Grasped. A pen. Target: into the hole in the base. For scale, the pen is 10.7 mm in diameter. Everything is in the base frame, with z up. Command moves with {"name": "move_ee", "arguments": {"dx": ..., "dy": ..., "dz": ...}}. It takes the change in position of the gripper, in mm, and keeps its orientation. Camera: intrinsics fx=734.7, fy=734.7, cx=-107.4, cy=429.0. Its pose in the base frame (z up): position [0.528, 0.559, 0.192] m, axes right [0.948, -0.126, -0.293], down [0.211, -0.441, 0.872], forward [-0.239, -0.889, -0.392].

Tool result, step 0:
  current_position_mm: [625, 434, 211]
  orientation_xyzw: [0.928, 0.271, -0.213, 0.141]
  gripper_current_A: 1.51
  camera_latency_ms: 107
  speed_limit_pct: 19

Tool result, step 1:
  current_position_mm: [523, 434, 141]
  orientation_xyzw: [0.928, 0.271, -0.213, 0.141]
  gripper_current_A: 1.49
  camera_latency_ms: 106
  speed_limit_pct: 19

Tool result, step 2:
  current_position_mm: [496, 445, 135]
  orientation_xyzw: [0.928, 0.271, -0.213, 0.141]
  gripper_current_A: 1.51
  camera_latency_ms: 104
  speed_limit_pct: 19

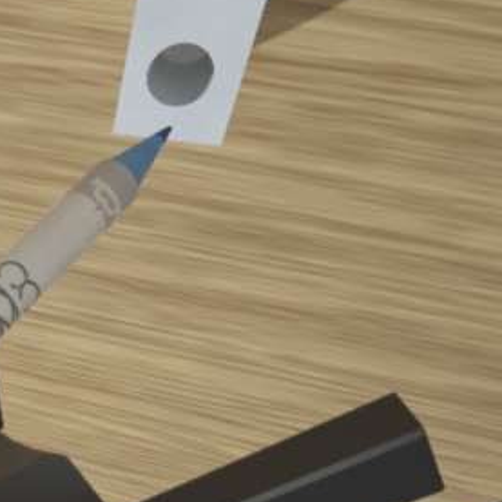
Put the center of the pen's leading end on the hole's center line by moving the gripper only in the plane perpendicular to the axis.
{"name": "move_ee", "arguments": {"dx": 0, "dy": 0, "dz": 0}}
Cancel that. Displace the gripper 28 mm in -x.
{"name": "move_ee", "arguments": {"dx": -28, "dy": 0, "dz": 0}}
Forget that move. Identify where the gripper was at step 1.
[523, 434, 141]
